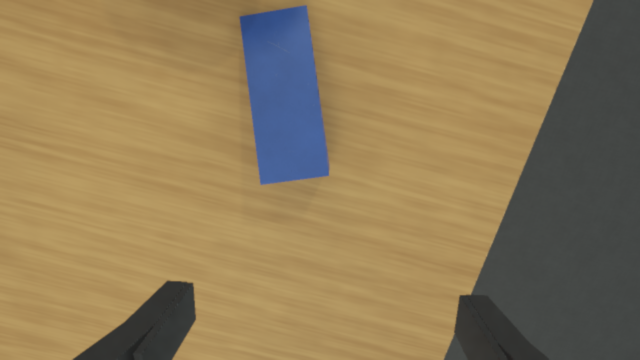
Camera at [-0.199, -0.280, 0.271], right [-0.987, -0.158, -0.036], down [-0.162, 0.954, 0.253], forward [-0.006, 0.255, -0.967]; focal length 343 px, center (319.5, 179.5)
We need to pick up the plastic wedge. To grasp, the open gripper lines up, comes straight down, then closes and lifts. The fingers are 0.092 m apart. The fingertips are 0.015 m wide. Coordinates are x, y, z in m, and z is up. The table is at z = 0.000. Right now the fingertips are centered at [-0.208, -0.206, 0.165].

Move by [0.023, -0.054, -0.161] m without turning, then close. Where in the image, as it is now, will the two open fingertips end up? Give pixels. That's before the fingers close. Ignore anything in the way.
[251, 111] and [371, 115]

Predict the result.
It's held firmly, and lifts cleanly.
